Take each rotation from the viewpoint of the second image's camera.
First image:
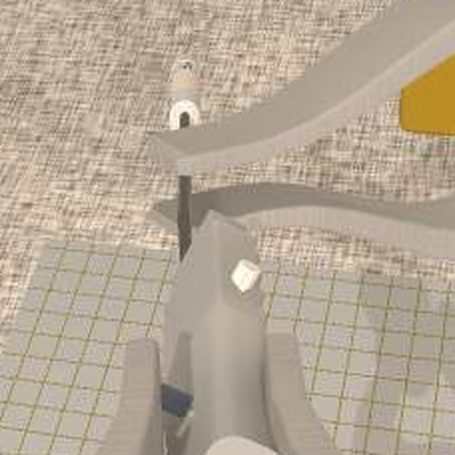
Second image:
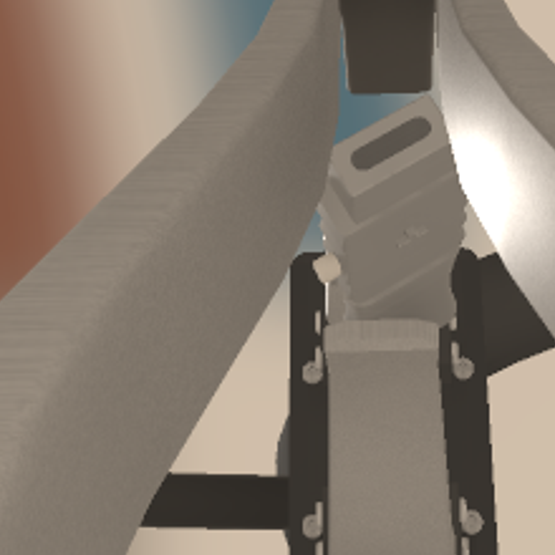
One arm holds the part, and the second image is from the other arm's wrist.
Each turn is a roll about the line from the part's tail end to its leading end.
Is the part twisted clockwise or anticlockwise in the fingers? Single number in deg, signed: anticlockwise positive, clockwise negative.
+29.2
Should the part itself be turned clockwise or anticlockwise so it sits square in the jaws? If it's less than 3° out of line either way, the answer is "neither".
clockwise
